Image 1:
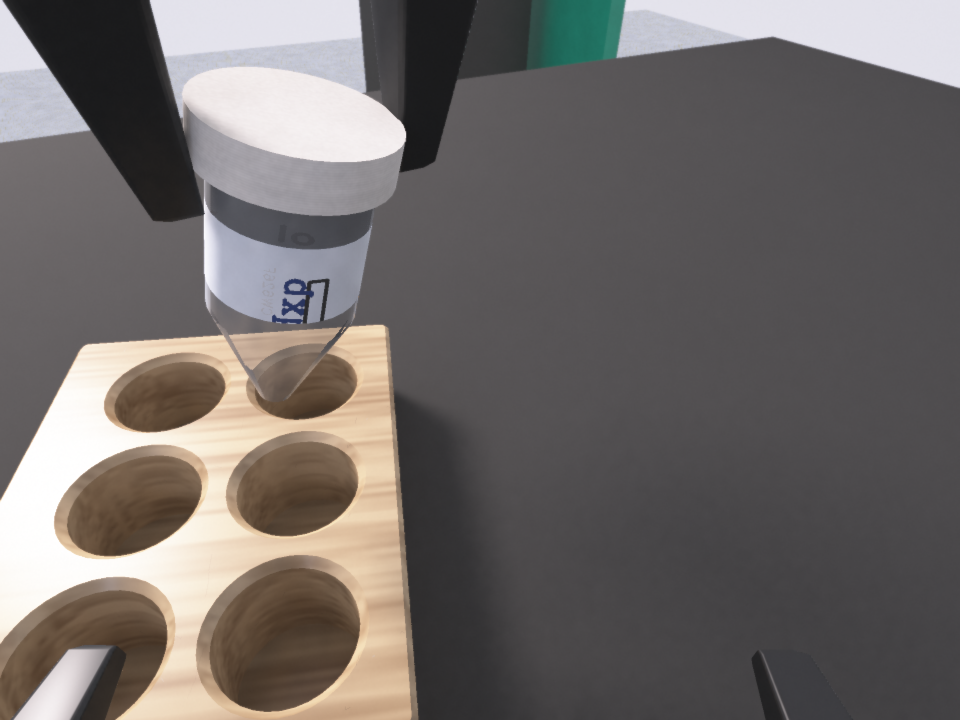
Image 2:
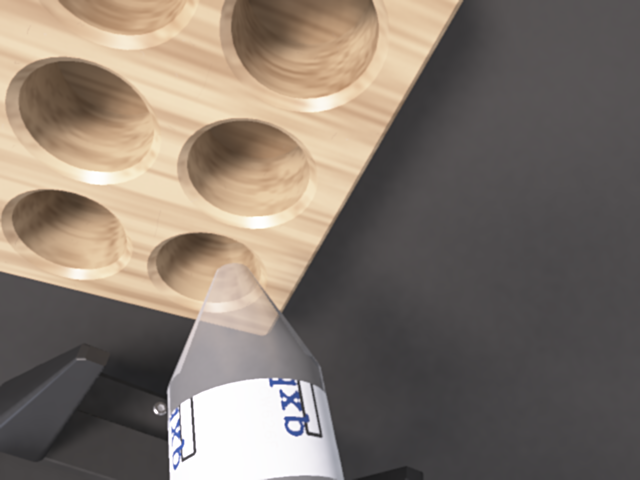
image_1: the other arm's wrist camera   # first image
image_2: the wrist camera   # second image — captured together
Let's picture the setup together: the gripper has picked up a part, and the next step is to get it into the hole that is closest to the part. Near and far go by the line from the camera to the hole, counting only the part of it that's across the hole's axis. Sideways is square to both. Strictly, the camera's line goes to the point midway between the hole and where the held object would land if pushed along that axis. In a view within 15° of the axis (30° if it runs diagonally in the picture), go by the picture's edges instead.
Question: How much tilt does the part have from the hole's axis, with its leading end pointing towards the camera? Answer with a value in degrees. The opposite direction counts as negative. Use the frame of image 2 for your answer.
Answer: +5
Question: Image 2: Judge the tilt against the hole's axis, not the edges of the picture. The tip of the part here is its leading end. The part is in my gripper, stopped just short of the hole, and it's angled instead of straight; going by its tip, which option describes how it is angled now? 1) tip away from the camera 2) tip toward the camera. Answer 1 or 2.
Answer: 2
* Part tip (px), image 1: x=275, y=390
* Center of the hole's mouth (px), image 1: x=297, y=480
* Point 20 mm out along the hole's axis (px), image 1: x=283, y=423
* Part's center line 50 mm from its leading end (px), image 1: x=294, y=174
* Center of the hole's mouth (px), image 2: x=247, y=177
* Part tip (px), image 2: x=232, y=273
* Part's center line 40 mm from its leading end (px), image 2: x=257, y=475
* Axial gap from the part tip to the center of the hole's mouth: 30 mm
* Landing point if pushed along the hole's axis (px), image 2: x=247, y=178
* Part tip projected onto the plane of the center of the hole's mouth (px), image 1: x=297, y=480
